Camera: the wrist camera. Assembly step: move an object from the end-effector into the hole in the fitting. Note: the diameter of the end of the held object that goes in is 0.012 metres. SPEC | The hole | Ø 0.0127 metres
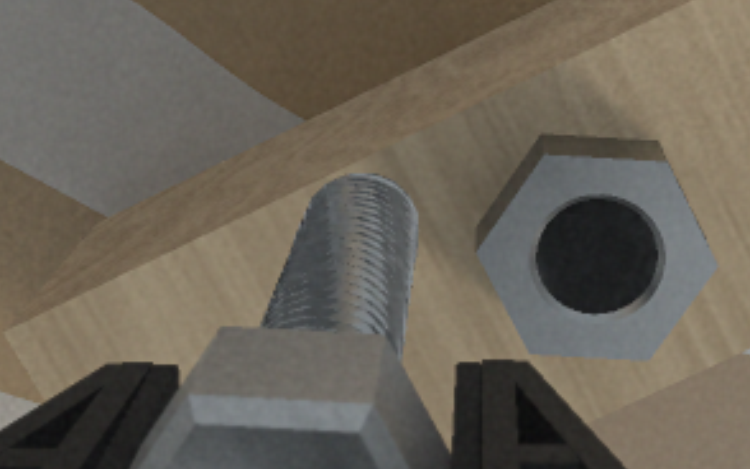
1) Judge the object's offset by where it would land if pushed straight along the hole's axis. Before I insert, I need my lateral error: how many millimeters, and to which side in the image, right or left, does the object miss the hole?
24.2 mm, left
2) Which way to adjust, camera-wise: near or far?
Far.
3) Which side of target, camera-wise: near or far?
Near.
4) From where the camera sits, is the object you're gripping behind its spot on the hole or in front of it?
In front
